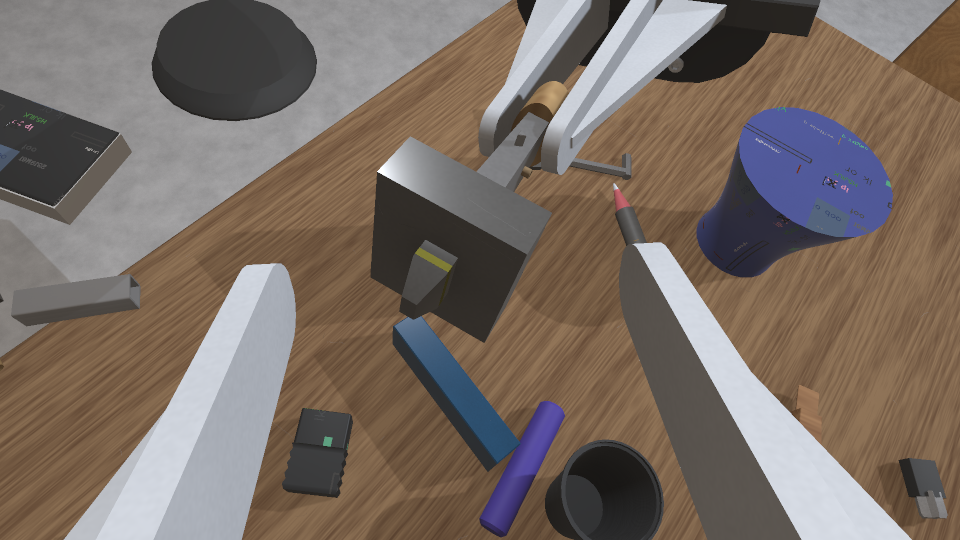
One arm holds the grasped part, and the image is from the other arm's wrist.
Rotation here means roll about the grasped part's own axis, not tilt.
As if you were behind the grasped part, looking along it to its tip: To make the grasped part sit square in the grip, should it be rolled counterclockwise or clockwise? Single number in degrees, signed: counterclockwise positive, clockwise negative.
-18
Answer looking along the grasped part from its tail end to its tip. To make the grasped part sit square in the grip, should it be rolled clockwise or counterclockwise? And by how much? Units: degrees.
clockwise, 18°
